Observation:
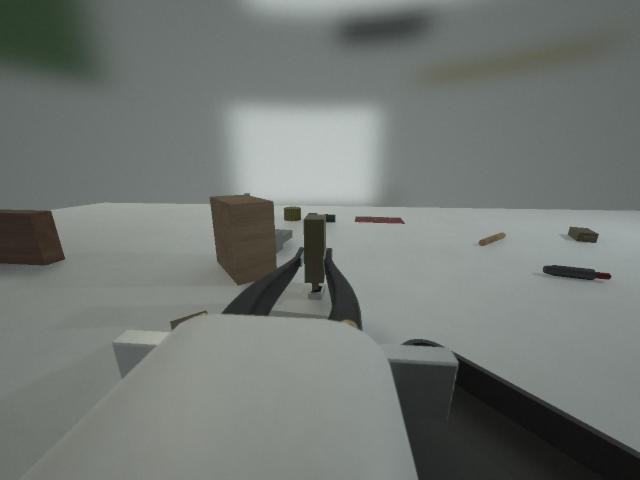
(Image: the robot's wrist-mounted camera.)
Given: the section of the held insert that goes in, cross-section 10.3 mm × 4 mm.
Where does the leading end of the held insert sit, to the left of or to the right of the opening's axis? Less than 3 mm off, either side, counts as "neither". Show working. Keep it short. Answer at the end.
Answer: Tip at (315, 287), opening at (317, 288)
Gap along the axis ≈ 2.1 mm
Pushed straight in, it lands at (315, 290)
Its miss has a component of 1.4 px left
Scale that way ≈ 1.51 px/mm
Offset = 1.4 / 1.51 = 0.9 mm
Answer: neither
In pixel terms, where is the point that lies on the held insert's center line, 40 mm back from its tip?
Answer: (315, 227)
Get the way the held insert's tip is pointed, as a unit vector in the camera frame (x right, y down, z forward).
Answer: [0.00, 0.97, 0.26]
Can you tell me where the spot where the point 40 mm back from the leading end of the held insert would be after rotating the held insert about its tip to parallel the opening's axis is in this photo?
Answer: (315, 227)
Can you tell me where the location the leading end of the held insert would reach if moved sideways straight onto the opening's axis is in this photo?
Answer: (317, 285)
